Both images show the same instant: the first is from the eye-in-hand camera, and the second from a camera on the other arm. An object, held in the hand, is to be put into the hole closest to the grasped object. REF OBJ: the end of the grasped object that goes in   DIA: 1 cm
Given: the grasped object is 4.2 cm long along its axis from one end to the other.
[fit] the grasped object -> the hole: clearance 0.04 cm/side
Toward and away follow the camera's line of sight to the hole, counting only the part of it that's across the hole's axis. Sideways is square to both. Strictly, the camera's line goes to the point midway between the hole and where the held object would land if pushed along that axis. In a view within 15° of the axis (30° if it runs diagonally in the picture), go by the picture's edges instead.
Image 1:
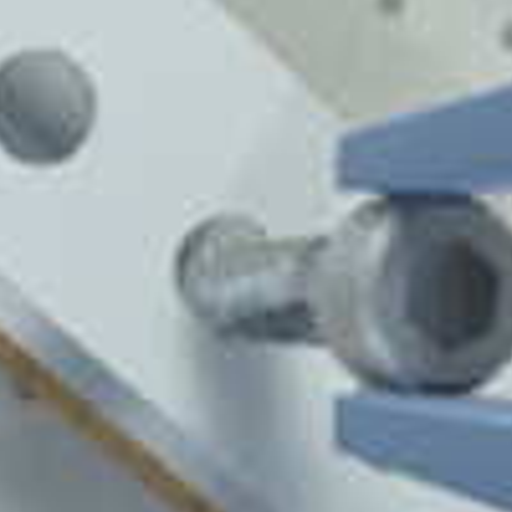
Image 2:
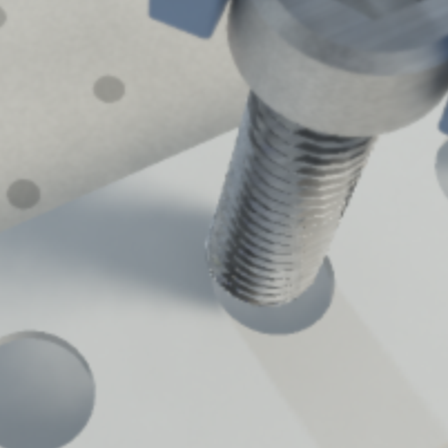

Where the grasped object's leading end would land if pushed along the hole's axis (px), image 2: (257, 266)
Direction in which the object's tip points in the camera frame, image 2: [-0.03, 0.48, 0.88]
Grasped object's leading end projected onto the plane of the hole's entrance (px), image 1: (222, 287)
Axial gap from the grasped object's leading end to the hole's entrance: 1.9 mm
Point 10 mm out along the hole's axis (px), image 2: (293, 225)
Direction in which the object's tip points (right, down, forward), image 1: [-0.43, -0.02, 0.90]
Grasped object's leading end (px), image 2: (261, 257)
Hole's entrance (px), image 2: (273, 277)
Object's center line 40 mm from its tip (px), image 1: (439, 294)
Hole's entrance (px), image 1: (226, 271)
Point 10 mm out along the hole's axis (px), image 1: (269, 271)
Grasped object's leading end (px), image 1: (230, 288)

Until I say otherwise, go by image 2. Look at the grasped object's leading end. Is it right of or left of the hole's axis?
Left
